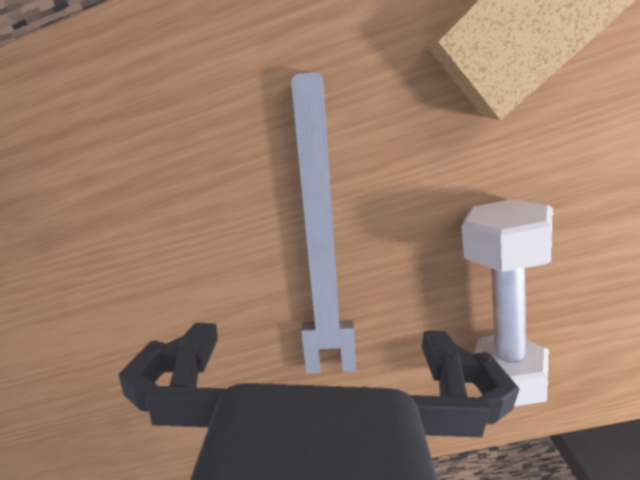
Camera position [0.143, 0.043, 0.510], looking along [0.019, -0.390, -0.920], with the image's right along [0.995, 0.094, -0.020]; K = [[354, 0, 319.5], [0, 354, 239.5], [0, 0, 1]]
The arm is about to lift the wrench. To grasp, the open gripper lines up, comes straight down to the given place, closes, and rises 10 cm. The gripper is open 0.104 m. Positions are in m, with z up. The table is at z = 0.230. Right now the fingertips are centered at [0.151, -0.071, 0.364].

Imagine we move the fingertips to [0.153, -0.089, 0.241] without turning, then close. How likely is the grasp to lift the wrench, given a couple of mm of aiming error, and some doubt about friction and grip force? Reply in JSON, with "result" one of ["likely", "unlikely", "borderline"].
{"result": "borderline"}

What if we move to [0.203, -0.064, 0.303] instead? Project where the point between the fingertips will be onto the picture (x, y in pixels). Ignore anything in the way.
[400, 274]

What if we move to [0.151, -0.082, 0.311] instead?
[319, 297]

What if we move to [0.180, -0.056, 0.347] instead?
[378, 297]

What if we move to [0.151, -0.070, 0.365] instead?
[319, 335]

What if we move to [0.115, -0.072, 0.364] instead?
[248, 331]

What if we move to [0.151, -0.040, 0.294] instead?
[326, 228]

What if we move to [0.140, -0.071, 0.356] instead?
[299, 323]

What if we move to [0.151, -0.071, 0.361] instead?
[319, 332]
